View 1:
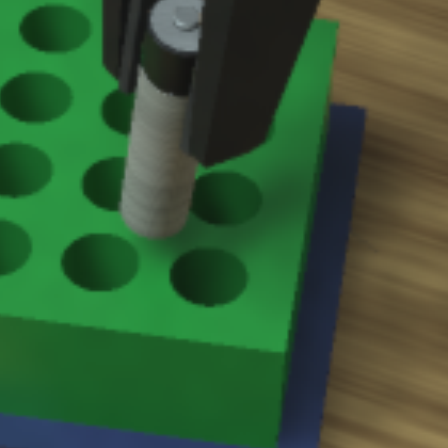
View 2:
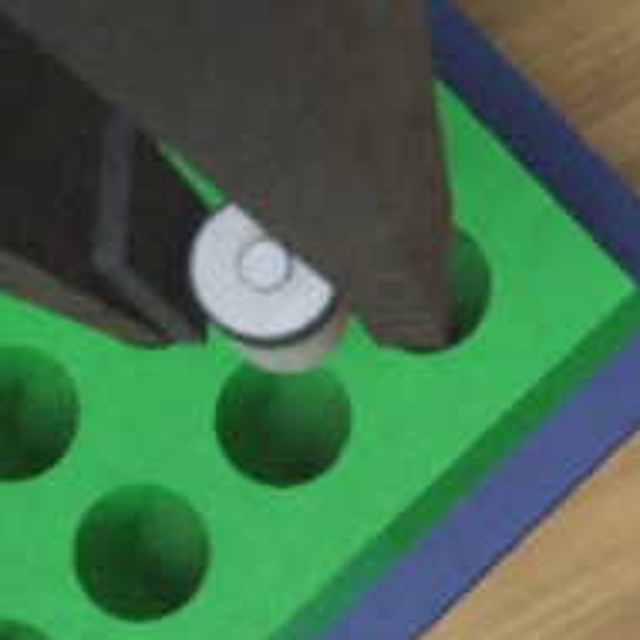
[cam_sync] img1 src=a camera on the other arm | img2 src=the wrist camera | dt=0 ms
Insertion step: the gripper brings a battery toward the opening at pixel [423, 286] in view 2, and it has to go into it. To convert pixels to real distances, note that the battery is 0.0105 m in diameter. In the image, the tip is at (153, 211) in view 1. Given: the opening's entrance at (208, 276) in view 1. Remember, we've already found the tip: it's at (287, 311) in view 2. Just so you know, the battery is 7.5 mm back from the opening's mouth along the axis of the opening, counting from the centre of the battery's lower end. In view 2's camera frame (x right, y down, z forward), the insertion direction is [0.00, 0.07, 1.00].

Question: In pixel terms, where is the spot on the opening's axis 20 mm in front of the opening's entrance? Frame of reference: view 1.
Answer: (212, 184)
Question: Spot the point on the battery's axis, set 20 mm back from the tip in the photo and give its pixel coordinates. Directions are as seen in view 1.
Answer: (167, 132)
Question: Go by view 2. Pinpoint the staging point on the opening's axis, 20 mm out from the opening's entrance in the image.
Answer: (380, 261)
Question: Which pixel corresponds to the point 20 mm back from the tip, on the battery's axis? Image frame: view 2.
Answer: (278, 293)
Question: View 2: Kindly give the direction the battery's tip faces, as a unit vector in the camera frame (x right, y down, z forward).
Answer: [-0.19, 0.05, 0.98]
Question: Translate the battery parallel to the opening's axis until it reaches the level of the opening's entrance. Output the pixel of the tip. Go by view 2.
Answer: (306, 319)
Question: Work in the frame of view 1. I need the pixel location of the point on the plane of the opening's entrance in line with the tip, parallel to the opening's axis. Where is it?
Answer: (153, 245)
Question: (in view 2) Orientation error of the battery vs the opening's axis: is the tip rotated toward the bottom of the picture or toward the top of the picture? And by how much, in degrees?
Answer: 1.0 deg up
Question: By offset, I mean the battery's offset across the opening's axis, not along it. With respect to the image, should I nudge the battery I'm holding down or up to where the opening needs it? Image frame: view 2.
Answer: up
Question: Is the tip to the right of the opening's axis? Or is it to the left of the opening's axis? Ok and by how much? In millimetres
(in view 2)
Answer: 10.4 mm left
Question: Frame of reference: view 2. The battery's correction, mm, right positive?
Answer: 10.4 mm
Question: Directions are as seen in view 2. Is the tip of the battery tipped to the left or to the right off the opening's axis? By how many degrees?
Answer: 10.9 deg left
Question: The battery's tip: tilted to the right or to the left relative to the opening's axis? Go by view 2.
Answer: left
